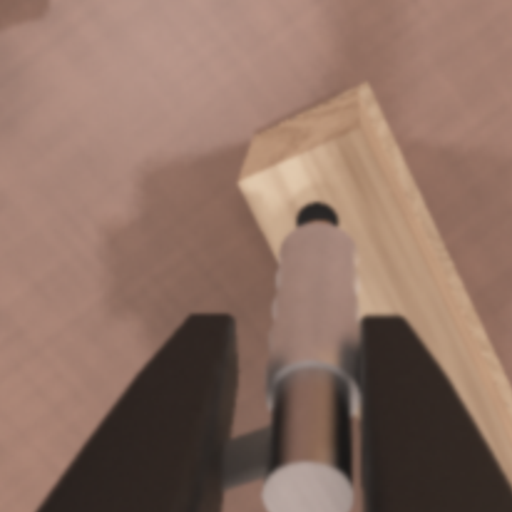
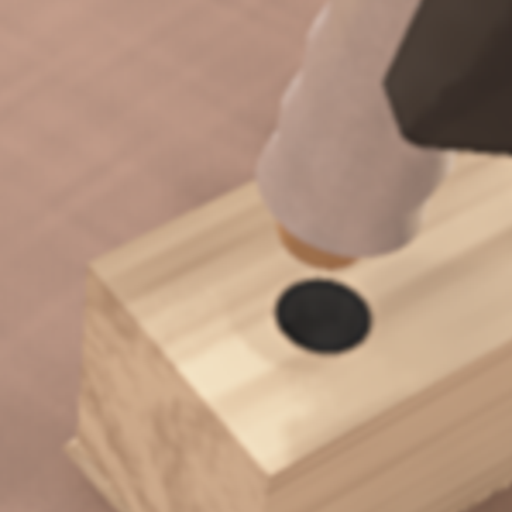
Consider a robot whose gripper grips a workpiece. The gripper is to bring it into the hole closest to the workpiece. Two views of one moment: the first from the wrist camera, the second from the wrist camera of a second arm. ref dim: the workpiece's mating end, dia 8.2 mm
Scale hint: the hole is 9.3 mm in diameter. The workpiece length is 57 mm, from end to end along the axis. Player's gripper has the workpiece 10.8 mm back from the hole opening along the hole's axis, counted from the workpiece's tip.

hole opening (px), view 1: (317, 222)
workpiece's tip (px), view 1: (319, 237)
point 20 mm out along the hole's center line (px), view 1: (314, 266)
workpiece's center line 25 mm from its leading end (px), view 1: (315, 325)
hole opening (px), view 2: (323, 315)
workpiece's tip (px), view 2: (319, 237)
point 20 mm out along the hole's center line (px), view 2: (352, 173)
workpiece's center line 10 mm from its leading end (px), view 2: (354, 161)
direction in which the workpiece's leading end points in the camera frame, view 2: [-0.17, 0.66, 0.74]
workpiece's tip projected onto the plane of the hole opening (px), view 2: (305, 311)
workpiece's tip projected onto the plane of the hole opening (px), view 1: (320, 215)

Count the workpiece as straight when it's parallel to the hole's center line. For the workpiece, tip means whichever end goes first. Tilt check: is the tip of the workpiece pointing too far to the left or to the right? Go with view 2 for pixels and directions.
left

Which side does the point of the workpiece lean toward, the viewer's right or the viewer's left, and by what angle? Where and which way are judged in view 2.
The viewer's left, 9°

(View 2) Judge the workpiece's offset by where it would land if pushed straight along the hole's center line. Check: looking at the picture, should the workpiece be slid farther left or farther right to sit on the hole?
Farther right

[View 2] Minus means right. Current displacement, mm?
2 mm

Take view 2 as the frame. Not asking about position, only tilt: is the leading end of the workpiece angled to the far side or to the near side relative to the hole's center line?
near side

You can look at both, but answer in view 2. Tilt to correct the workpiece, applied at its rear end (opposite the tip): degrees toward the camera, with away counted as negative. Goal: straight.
4°

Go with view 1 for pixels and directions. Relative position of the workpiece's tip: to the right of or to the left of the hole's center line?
right

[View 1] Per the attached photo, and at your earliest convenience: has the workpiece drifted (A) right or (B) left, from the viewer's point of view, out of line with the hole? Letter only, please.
A
